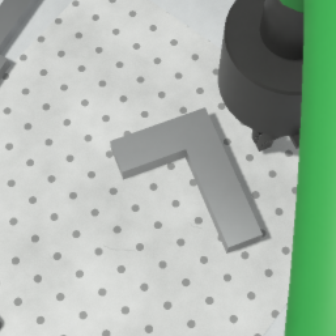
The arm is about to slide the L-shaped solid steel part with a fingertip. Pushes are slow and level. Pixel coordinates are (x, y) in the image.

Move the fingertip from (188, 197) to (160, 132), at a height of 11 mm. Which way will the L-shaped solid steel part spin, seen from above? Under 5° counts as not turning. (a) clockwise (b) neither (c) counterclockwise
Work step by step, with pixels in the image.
In the image, it goes mostly up.
The center of mass is at (194, 169).
The push's line passes left of the center of mass.
Pushing up, left of the center of mass, turns it clockwise.
Answer: a
